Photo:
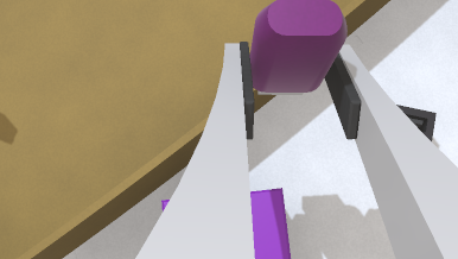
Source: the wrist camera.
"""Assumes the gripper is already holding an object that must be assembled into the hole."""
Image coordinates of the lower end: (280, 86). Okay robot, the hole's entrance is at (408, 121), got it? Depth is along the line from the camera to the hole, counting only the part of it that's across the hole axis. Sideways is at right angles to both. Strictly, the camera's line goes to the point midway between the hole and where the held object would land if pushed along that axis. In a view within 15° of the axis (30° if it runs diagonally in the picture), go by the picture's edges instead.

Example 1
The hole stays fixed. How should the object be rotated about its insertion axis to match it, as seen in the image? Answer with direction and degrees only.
clockwise 14.2 degrees

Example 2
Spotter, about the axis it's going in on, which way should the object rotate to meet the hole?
Clockwise

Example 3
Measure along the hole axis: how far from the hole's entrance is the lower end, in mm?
34.4 mm

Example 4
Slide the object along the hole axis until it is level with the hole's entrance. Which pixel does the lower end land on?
(276, 118)

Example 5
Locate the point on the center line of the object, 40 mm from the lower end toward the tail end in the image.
(299, 33)

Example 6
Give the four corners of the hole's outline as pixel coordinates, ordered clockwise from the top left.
(392, 111), (428, 118), (425, 132), (389, 125)

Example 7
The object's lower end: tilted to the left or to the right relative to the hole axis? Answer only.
Left

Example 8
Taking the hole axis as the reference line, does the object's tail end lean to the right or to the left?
Right

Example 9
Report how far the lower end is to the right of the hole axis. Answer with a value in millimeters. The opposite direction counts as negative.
-38.1

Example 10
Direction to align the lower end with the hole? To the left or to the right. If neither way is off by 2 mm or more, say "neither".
Right
